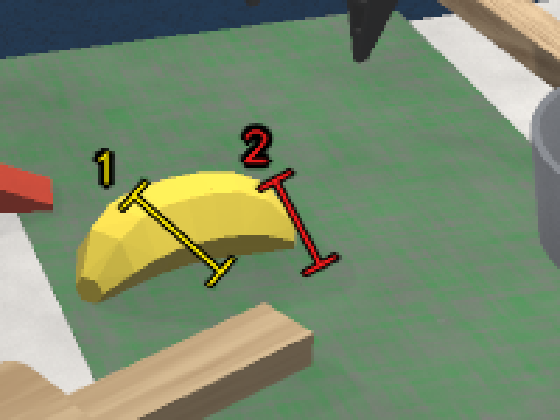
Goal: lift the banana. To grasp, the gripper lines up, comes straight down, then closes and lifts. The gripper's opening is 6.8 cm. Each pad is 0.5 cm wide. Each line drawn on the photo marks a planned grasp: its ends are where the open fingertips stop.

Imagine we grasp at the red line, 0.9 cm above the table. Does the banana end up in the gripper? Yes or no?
No
